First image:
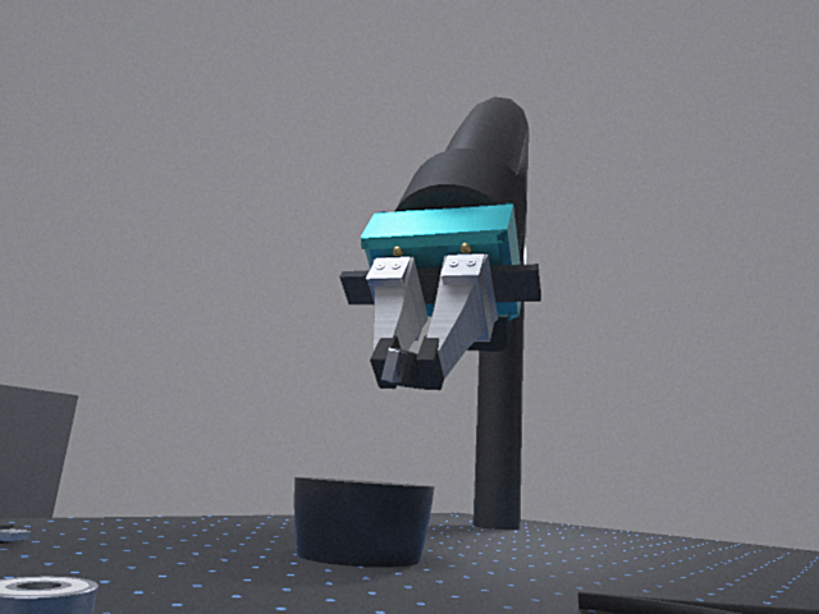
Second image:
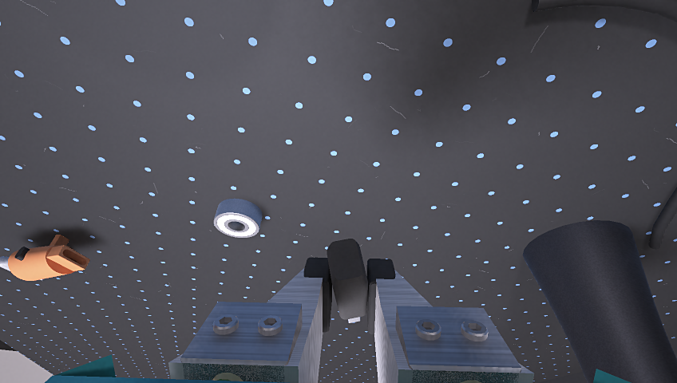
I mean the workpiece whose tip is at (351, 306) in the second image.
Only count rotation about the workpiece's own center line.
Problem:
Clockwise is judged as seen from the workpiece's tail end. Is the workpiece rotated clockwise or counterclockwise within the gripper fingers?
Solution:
Counterclockwise
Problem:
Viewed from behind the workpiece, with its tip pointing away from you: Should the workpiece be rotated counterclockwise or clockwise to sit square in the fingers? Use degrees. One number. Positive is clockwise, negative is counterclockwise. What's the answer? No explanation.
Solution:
12
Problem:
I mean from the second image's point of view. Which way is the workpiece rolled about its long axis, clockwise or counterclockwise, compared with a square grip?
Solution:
Counterclockwise
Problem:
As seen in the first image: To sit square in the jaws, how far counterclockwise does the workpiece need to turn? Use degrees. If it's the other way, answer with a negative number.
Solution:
12
